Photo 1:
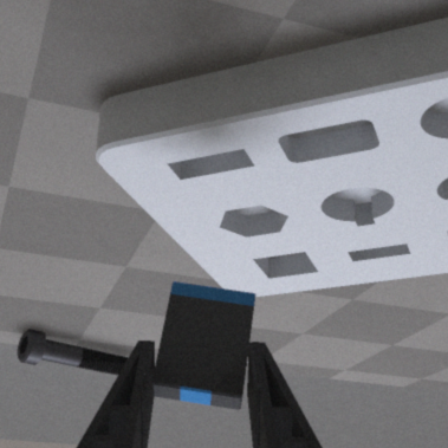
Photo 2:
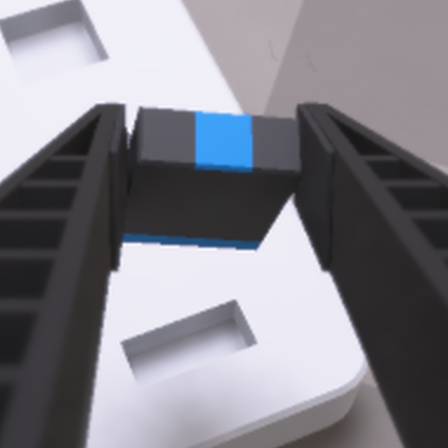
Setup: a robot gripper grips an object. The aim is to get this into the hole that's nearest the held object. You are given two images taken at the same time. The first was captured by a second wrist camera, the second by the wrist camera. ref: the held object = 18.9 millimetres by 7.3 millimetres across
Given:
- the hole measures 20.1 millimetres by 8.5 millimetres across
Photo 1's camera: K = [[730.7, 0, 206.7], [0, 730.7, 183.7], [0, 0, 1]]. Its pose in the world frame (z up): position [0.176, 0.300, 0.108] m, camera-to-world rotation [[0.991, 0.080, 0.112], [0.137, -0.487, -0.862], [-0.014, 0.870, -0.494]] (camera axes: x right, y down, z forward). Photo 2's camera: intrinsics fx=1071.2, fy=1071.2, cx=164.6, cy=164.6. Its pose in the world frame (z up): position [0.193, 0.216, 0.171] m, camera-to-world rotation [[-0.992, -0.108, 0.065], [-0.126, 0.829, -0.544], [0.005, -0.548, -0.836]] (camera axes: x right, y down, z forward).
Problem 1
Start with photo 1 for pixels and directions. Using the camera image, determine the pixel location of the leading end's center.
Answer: [213, 294]
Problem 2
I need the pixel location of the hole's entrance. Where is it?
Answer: [211, 164]
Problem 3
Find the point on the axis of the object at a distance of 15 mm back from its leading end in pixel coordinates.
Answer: [203, 354]
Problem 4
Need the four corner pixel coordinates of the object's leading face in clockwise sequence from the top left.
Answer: [174, 281], [254, 293], [252, 306], [175, 295]
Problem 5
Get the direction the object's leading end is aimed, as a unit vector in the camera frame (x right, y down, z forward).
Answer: [0.15, -0.78, 0.60]
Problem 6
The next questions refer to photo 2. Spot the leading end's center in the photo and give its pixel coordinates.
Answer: [186, 221]
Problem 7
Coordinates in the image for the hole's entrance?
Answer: [188, 342]
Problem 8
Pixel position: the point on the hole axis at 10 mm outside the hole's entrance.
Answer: [190, 315]
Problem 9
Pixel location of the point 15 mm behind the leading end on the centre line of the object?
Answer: [206, 174]
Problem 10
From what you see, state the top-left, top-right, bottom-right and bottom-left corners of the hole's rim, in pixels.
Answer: [119, 341], [236, 298], [258, 343], [139, 389]
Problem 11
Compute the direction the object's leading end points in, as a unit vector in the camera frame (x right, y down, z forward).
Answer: [-0.14, 0.43, 0.89]
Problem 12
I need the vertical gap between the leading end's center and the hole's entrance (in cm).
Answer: 3.26
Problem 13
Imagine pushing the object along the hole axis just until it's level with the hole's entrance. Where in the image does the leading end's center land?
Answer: [181, 325]
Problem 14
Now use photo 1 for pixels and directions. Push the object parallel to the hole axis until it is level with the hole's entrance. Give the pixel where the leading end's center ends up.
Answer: [215, 171]
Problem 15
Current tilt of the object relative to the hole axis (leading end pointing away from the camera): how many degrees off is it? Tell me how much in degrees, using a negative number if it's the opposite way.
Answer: 7.9
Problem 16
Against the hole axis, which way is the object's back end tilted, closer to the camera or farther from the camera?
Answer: Closer
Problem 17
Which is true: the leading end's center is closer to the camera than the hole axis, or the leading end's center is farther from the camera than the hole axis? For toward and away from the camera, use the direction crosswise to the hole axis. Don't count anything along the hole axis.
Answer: Farther
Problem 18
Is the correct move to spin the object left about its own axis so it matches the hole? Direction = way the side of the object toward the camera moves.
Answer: Yes
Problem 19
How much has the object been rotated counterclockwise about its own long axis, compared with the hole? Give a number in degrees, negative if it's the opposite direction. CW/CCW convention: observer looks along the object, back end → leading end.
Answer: -22.1
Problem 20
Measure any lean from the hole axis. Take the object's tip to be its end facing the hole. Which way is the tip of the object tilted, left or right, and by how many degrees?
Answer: Right, 7.9 degrees
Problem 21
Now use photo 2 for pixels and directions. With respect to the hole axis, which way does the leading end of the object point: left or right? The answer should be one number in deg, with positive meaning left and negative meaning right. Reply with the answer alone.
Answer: 8.4
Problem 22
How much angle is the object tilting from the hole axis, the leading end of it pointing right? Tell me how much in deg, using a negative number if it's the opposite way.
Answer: -8.4
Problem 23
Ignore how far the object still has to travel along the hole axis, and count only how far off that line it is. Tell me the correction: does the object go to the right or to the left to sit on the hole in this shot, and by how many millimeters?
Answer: To the right, 1.2 millimeters
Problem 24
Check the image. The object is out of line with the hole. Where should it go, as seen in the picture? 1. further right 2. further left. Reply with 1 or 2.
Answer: 1
